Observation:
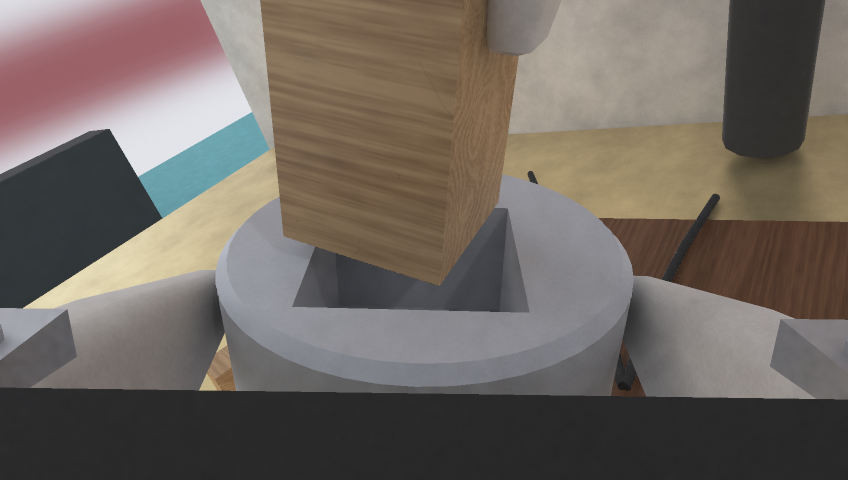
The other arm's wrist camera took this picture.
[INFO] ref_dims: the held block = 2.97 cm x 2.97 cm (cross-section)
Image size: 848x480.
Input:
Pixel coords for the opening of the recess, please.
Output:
(415, 250)

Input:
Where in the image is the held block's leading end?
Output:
(397, 220)

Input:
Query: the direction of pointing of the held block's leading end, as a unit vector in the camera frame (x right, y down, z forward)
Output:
[-0.05, 0.82, 0.56]

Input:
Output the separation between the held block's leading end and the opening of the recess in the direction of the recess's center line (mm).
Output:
4.7 mm

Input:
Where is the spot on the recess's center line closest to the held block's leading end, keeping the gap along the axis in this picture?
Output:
(415, 228)

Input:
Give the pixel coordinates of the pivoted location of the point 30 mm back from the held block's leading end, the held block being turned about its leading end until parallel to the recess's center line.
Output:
(394, 54)

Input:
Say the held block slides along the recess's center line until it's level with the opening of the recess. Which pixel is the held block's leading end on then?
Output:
(397, 242)

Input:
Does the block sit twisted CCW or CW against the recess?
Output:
It sits twisted 22° CW.

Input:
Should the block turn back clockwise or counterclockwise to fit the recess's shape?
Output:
counterclockwise

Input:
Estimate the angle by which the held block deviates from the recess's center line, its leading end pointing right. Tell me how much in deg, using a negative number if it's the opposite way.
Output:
-2

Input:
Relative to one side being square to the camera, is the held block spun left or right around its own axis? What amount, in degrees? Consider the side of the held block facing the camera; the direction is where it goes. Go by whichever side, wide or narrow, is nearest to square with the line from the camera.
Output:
left, 25°

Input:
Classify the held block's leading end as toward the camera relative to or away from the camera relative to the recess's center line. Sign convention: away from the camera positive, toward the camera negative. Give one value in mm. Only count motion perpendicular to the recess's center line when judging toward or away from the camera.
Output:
3.2

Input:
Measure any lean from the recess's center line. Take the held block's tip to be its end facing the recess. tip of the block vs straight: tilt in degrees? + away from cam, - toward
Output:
+5°

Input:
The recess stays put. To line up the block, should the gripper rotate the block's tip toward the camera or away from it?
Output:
Rotate the tip 5° toward the camera.

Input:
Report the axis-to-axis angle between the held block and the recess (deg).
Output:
6°
